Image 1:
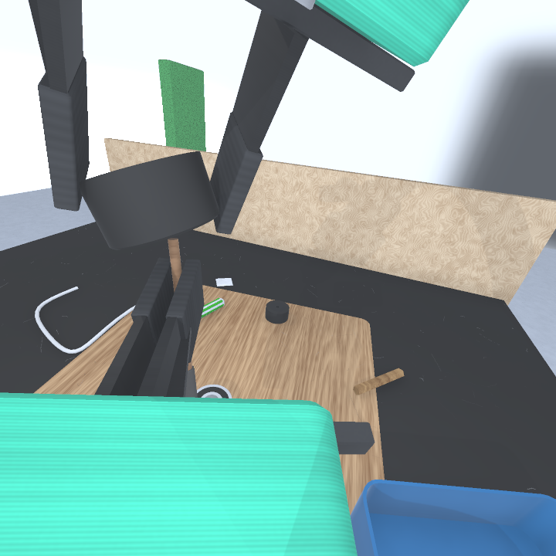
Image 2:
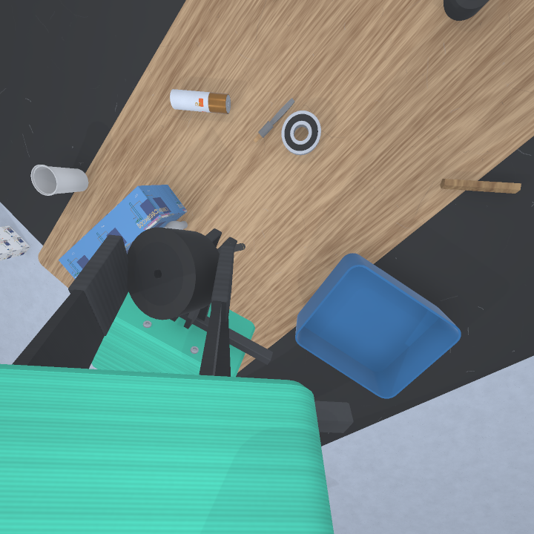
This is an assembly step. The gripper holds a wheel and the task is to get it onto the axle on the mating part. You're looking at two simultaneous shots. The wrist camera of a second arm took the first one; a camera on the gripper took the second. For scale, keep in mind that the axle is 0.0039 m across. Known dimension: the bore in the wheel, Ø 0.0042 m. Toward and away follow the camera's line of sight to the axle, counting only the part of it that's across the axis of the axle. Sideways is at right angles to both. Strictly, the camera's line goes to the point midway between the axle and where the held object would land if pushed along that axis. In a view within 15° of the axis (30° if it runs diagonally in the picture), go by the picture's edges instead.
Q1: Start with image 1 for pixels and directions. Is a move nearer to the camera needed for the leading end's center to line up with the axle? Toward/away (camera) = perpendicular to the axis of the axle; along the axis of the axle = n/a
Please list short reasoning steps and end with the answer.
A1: Image 1: leading end at (167, 229), axle at (173, 239)
Image 2: leading end at (189, 270), axle at (199, 255)
Let g be the gap along the axis, d the offset away from image 1's camera, and s the offset to the right in image 1
s ≈ -1.4 mm
In image 1 it looks 3.6 mm out along the axis: 0.98 g + 0.19 d = 3.6
In image 2 it looks 6.6 mm across the axis (down is positive): -0.92 d + 0.39 s = 6.6
Solving: g = 5.2 mm, d = -7.8 mm
=> No

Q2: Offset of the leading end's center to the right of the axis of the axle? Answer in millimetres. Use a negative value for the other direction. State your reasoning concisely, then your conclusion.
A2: Leading end at (167, 229), axle at (173, 239)
Gap along the axis ≈ 5.2 mm
Pushed straight on, it lands at (169, 243)
Its miss has a component of 4.0 px to the left
Scale that way ≈ 2.82 px/mm
Offset = 4.0 / 2.82 = 1.4 mm
=> -1.4
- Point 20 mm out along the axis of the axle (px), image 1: (166, 184)
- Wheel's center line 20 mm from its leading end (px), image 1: (143, 170)
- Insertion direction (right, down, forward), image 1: [-0.01, 0.94, 0.34]
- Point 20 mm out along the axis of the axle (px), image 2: (181, 258)
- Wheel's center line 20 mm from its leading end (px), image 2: (159, 273)
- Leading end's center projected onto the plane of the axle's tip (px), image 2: (194, 269)
